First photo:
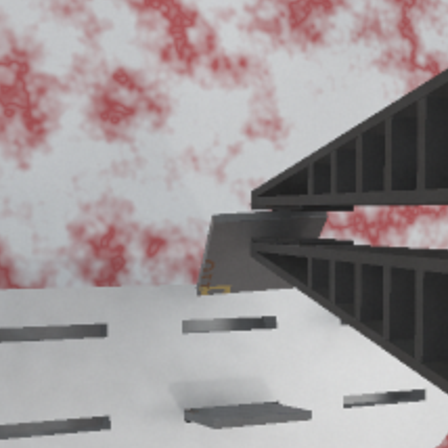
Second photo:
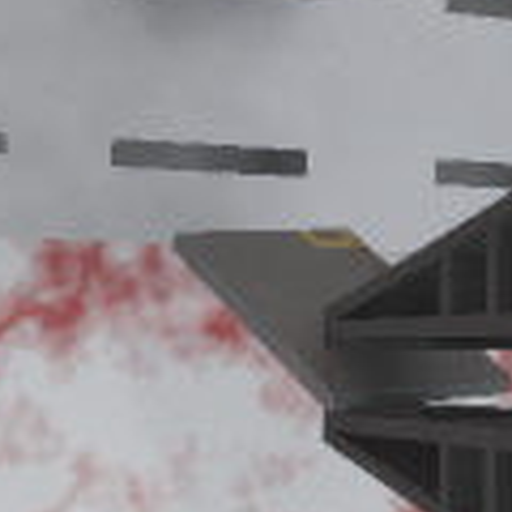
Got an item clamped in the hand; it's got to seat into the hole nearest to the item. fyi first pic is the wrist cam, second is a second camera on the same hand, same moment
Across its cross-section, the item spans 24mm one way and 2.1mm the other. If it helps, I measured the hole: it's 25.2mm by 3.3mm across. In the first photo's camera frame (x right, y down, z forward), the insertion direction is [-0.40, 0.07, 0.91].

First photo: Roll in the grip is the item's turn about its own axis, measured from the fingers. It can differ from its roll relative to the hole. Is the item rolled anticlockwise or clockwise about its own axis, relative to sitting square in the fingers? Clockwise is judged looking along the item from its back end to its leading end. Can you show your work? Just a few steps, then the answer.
Across its leading end, its midline runs from [196, 292] to [296, 284]
Square in the fingers, that would run from [196, 288] to [297, 287]
So it's rolled about 4° anticlockwise
Answer: Anticlockwise
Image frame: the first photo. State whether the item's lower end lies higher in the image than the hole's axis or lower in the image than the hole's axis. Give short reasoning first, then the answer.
Leading end at [247, 288], hole at [230, 324]
Gap along the axis ≈ 13.3 mm
Pushed straight in, it lands at [226, 289]
Its miss has a component of 34.8 px toward the top of the picture
Scale that way ≈ 4.06 px/mm
Offset = 34.8 / 4.06 = 8.6 mm
Answer: Higher
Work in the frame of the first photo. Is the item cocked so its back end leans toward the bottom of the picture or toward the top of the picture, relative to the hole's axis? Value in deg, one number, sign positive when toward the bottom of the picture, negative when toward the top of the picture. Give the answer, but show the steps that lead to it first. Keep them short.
Leading end at [247, 288]
30 mm back along its center line: [269, 220]
If it were straight, that would be at [303, 284]
The difference has a component of 65.2 px toward the top of the picture
At about 4.89 px/mm, that's 65.2 / 4.89 = 13.3 mm
Its back end leans asin(13.3 / 30) = 26° that way, so its leading end points toward the bottom of the picture
Answer: -26
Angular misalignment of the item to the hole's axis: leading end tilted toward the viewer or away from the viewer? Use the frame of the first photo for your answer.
Away
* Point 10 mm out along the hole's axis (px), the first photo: [245, 324]
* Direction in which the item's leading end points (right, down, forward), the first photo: [-0.17, 0.51, 0.85]
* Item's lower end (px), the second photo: [261, 237]
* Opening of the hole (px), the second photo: [212, 158]
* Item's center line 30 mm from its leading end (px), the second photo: [413, 384]
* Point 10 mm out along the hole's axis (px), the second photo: [248, 159]
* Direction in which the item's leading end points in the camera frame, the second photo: [-0.55, -0.56, 0.62]
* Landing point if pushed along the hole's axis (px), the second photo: [213, 231]
